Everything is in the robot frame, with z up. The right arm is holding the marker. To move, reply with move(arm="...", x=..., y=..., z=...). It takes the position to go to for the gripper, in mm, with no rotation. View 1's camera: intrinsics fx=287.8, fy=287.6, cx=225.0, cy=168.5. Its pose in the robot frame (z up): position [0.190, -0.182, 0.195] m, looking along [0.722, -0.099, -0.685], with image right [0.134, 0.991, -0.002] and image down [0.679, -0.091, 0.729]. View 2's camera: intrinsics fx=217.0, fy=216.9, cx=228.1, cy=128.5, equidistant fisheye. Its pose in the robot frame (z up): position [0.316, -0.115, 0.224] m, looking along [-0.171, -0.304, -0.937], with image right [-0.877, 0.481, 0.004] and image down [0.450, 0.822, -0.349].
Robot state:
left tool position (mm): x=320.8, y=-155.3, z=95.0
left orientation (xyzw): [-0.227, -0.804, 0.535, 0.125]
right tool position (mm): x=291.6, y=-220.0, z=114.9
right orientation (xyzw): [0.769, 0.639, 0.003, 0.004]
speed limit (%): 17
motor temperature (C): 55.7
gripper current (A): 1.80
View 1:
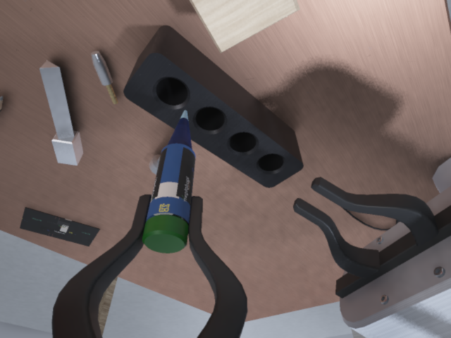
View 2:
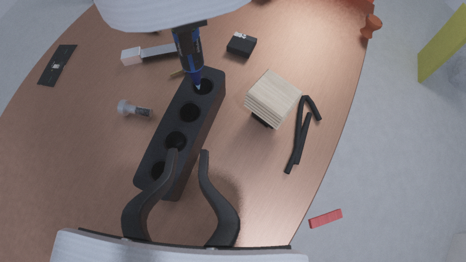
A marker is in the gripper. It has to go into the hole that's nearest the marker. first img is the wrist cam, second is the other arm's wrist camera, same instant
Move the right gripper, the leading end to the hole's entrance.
move(arm="right", x=284.9, y=-228.3, z=104.2)

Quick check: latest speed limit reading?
17%
